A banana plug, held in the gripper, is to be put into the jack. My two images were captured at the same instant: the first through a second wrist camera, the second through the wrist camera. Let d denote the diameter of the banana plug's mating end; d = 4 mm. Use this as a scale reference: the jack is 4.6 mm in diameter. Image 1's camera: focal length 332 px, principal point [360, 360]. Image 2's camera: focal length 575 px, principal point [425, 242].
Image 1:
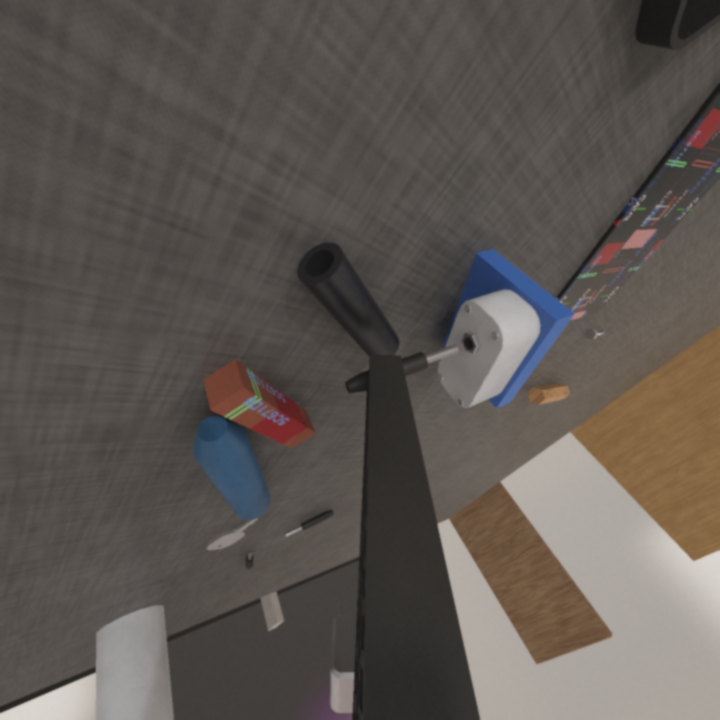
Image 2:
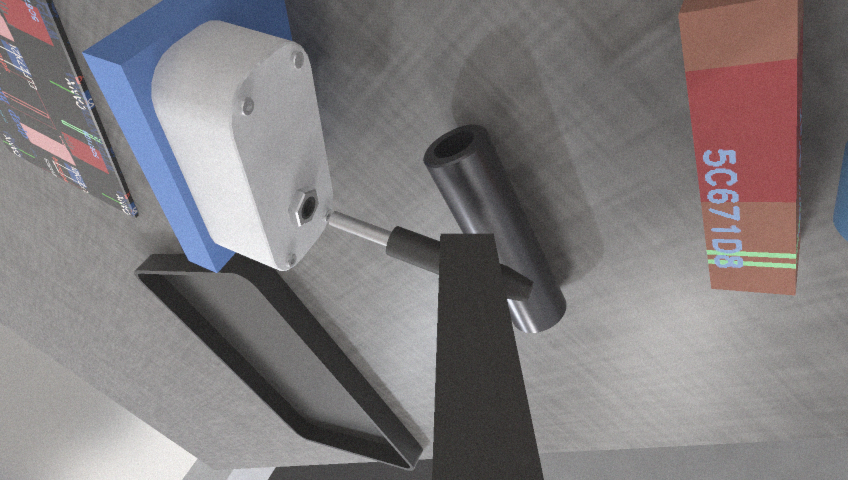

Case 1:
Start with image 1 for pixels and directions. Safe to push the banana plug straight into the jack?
Yes. It's lined up and straight, so push it straight in.
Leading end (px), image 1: [456, 348]
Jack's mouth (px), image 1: [468, 343]
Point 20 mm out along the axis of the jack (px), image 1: [432, 356]
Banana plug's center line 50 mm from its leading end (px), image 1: [356, 384]
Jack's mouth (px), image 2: [308, 207]
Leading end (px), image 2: [331, 217]
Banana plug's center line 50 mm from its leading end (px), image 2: [514, 286]
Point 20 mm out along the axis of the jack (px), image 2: [375, 233]
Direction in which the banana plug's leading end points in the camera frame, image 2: [-0.90, -0.33, 0.27]
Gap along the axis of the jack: 7.1 mm
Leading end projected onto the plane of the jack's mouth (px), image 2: [308, 208]
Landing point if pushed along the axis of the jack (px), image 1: [469, 343]
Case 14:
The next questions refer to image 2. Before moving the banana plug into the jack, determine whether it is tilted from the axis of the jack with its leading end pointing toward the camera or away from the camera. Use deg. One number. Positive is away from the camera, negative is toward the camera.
0
